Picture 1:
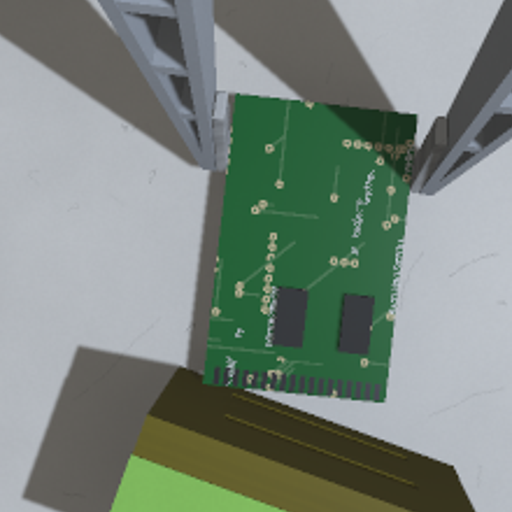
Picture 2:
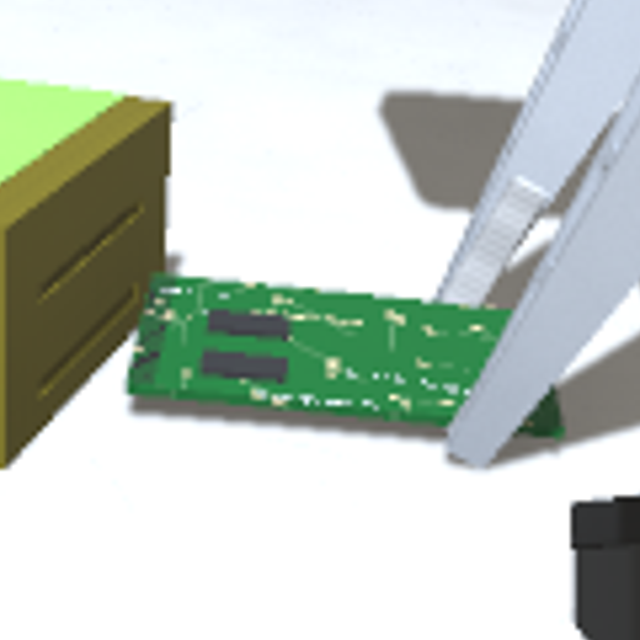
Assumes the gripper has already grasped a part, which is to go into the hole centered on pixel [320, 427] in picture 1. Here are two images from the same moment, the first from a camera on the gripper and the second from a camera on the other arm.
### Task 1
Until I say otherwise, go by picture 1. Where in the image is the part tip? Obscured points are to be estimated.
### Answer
(294,392)
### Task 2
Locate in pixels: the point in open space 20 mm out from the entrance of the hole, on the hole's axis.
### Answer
(353,338)
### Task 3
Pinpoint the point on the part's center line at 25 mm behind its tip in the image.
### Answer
(307,275)
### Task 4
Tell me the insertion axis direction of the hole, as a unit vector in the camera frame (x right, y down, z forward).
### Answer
[-0.34, 0.94, 0.02]
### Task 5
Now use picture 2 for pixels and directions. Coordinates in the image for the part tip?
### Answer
(139,329)
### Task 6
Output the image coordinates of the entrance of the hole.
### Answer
(91,336)
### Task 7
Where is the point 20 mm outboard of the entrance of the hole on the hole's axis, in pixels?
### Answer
(223,360)
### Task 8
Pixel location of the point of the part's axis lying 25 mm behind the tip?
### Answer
(307,345)
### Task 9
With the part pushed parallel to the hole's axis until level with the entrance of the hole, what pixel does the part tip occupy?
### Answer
(109,324)
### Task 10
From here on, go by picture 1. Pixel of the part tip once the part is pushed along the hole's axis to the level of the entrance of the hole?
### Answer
(286,413)
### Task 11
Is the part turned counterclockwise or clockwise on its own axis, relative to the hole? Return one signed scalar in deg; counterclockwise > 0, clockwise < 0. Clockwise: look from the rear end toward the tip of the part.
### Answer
+2
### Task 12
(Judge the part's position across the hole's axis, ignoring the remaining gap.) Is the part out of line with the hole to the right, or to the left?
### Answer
left
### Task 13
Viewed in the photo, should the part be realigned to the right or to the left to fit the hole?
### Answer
Right
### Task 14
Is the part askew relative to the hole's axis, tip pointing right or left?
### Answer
right
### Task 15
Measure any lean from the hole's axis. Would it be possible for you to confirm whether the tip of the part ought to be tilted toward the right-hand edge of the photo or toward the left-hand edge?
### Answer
It ought to be tilted toward the left-hand edge.
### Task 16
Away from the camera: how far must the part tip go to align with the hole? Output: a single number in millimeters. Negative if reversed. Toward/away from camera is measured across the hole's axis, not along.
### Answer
-0.3
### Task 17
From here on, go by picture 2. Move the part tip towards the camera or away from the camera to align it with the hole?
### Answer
towards
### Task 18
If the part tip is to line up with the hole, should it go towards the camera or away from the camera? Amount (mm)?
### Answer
7.3 mm towards
